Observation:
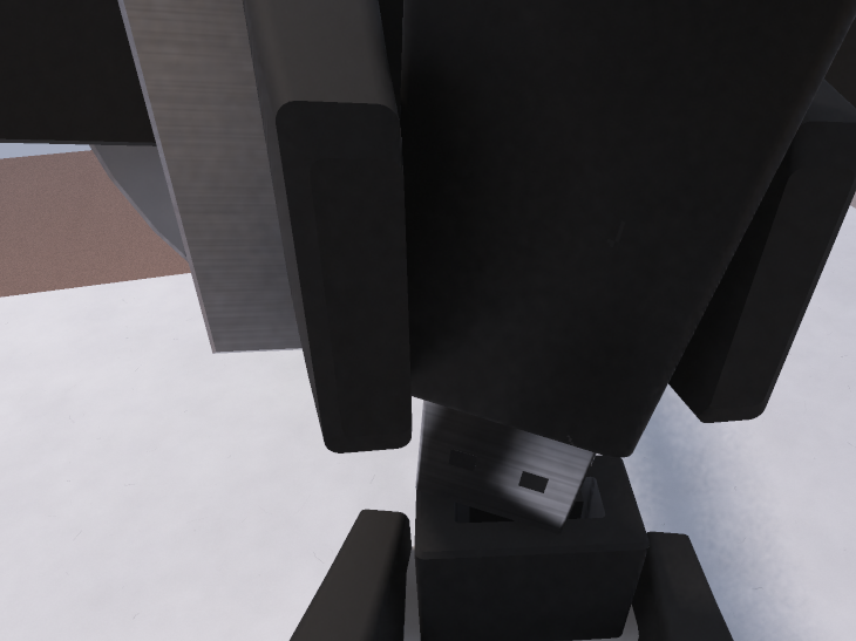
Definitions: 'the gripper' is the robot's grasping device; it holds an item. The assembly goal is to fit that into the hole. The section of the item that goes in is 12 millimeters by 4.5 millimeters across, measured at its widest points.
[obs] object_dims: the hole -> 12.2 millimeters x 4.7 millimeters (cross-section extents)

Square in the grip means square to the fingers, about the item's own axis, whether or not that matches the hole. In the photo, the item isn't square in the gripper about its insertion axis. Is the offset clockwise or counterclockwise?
Clockwise
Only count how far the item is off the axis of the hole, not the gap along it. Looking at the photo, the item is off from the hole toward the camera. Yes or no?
Yes
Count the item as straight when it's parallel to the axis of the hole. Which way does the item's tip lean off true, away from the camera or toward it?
Away
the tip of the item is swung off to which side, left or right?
left
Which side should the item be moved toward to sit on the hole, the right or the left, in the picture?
right
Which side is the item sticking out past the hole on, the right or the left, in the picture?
left
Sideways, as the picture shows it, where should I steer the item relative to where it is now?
Further right
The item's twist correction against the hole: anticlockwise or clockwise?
The twist correction is anticlockwise.
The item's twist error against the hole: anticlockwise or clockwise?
The twist error is clockwise.
